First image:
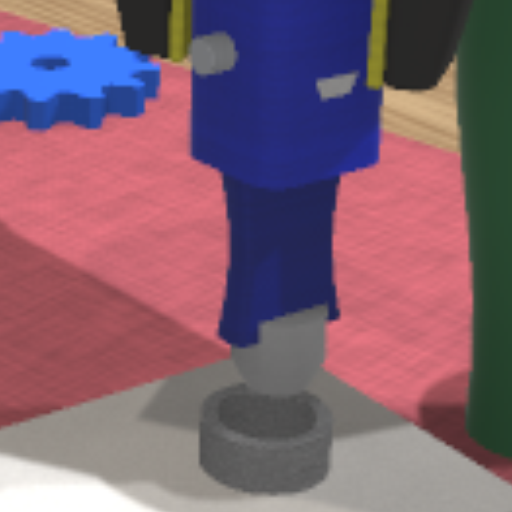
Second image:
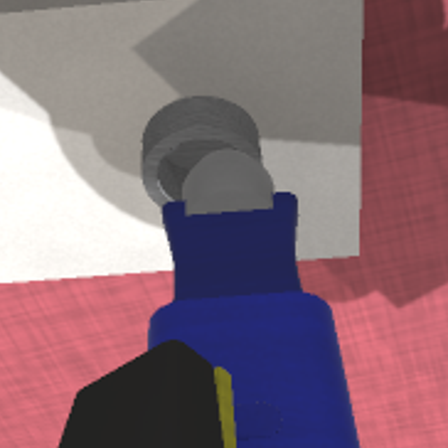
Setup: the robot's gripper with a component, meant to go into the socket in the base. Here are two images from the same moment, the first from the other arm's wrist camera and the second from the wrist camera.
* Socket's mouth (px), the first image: [266, 414]
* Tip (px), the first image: [277, 382]
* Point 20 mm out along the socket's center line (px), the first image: [275, 288]
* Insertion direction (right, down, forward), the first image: [0.02, 0.91, 0.41]
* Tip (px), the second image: [226, 173]
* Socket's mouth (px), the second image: [202, 174]
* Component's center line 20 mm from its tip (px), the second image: [235, 269]
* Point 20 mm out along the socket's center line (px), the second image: [208, 272]
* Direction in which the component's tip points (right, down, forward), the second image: [0.00, -0.51, 0.86]
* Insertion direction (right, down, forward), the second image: [0.00, -0.56, 0.83]
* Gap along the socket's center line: 3.0 mm
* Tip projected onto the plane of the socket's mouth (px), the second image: [225, 160]
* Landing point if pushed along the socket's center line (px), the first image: [275, 400]
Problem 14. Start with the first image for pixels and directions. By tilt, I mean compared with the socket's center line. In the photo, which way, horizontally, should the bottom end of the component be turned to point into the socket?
Left
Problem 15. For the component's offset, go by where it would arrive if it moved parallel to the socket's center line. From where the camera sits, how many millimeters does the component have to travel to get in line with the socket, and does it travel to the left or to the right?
1.1 mm, to the left
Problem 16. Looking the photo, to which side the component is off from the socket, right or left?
Right
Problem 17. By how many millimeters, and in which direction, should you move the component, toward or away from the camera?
4.2 mm toward the camera
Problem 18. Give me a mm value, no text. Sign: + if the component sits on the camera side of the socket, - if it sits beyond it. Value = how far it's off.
-4.2
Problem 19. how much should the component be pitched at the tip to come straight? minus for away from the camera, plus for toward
-2°
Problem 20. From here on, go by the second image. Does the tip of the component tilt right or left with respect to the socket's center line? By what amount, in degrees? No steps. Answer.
0 degrees
